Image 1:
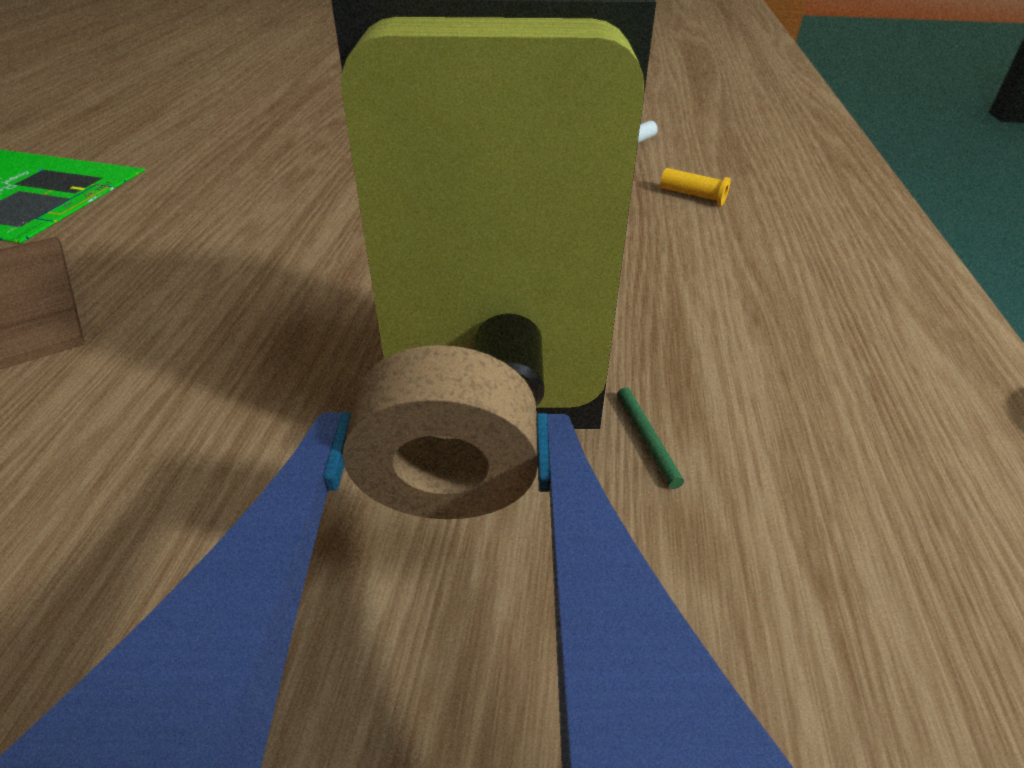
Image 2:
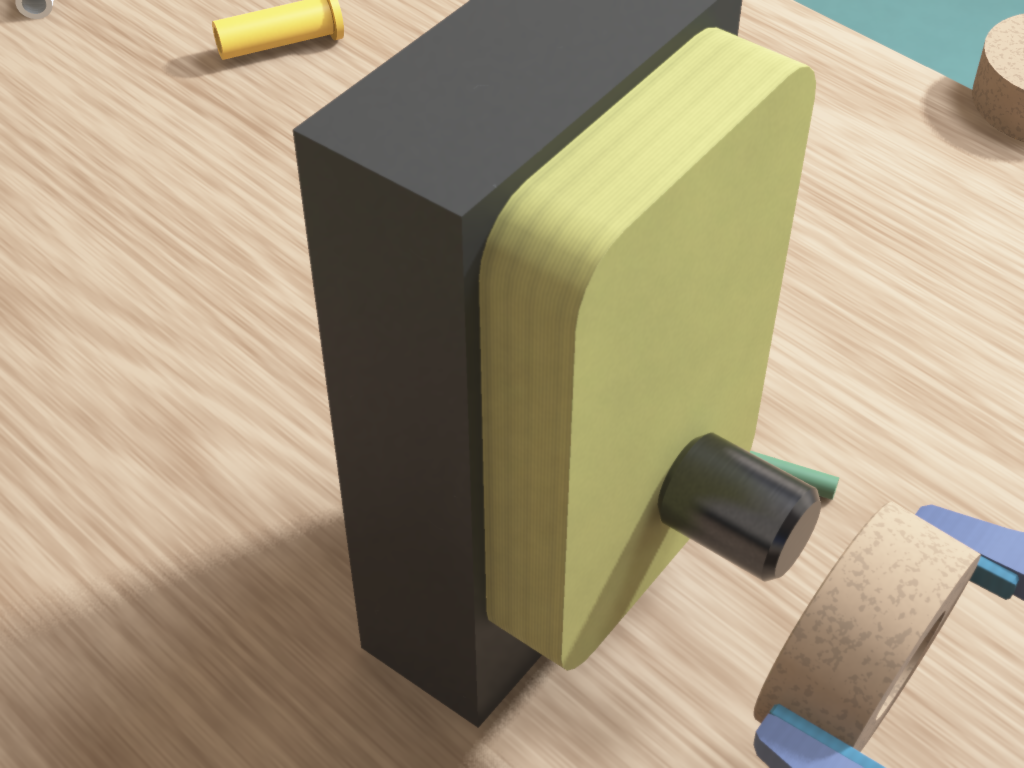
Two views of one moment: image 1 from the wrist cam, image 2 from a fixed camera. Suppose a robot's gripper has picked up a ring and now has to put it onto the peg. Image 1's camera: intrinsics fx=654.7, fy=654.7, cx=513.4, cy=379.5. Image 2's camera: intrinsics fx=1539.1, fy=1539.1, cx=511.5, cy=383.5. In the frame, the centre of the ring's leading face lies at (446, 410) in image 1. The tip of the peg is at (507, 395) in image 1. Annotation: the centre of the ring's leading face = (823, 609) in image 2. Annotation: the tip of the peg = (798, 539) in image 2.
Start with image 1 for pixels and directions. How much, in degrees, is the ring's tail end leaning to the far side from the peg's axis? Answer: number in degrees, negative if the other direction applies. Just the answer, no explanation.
+4.7
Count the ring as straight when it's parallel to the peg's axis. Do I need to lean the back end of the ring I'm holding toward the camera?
Yes.
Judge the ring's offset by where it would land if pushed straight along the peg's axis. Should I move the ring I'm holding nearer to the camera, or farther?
I should move it farther.
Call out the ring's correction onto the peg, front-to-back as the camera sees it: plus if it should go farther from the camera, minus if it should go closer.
+4.4 mm
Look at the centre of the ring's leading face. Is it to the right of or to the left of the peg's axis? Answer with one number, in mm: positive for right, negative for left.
-13.2
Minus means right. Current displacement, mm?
13.2 mm
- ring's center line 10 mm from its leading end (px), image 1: (442, 447)
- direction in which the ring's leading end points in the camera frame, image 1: [0.00, -0.71, 0.70]
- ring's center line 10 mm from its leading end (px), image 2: (882, 648)
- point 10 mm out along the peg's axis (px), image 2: (854, 571)
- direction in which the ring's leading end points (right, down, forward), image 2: [-0.79, -0.50, 0.35]
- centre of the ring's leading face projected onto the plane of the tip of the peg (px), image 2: (759, 573)
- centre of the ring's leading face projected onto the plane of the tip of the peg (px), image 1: (450, 377)
